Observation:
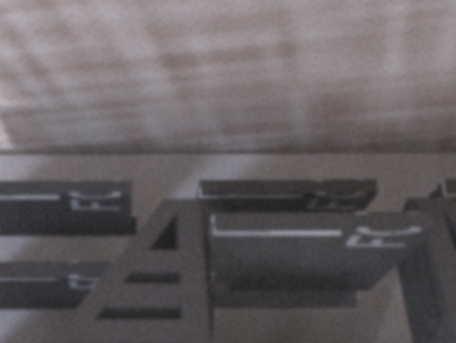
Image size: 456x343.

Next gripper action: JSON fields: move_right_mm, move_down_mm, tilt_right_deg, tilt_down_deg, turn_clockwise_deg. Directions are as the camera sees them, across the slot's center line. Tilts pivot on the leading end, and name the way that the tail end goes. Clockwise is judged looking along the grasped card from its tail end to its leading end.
{"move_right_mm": 0.1, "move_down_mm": 0.1, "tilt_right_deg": 0, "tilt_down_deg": 0, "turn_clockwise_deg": 0}
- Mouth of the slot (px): [274, 297]
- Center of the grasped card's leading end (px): [282, 283]
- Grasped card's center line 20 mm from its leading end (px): [305, 248]
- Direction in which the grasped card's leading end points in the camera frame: [0.03, 0.36, 0.93]
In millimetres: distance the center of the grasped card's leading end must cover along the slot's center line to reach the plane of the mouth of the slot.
Can't tell exactly from nearly end-on: probably 6 to 22 mm. A look from the side would settle it.
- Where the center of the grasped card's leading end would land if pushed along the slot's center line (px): [273, 297]
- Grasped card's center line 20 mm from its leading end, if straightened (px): [306, 248]
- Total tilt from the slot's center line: 0°
